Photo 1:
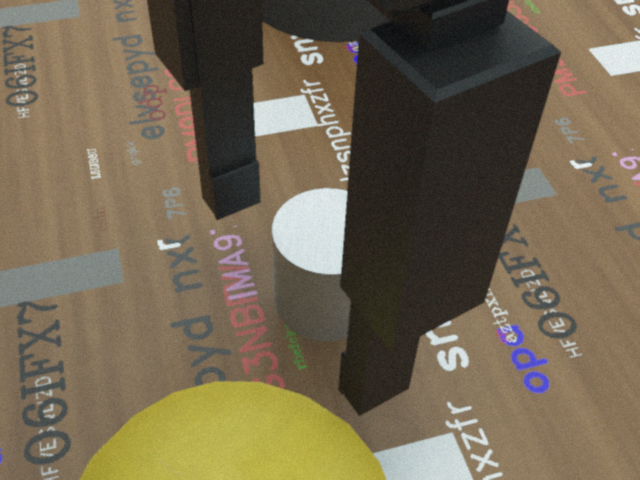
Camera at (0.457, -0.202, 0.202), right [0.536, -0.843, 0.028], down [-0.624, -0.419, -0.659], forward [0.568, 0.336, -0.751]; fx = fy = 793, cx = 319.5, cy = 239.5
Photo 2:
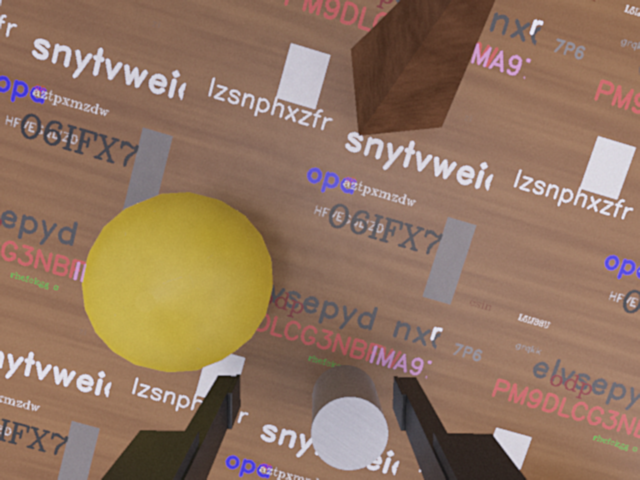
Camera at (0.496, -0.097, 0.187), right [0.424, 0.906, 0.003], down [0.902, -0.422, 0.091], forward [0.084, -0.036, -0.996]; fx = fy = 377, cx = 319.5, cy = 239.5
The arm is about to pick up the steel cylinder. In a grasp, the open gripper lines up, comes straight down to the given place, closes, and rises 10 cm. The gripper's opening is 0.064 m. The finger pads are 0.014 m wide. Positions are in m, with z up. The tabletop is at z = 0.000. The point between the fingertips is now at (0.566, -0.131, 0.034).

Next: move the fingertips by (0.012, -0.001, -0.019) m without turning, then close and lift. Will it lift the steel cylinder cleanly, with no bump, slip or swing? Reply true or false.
true
